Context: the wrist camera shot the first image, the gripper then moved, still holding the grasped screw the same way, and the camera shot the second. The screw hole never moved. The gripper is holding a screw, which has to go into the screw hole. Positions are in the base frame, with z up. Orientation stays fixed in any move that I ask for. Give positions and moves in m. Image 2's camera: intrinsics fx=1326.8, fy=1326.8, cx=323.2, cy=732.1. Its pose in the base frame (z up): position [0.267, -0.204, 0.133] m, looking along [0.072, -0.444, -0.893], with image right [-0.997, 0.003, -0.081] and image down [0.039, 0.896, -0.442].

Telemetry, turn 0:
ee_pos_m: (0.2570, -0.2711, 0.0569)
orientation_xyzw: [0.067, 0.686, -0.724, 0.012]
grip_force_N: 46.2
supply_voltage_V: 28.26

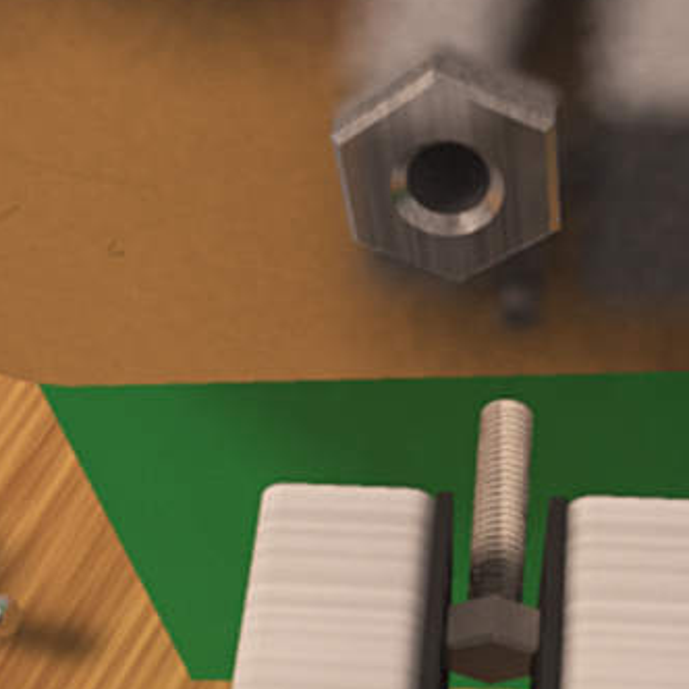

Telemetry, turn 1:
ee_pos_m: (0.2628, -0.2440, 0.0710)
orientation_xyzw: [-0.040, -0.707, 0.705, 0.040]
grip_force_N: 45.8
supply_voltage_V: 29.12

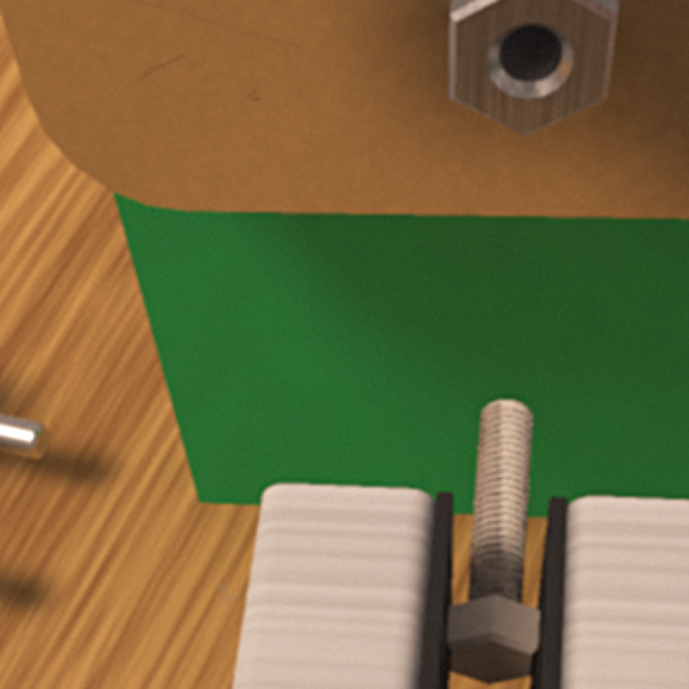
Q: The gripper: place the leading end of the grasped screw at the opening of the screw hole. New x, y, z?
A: (0.2593, -0.2739, 0.0712)

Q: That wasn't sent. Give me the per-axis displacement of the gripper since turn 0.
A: (0.0058, 0.0271, 0.0141)

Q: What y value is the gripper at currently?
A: -0.2440
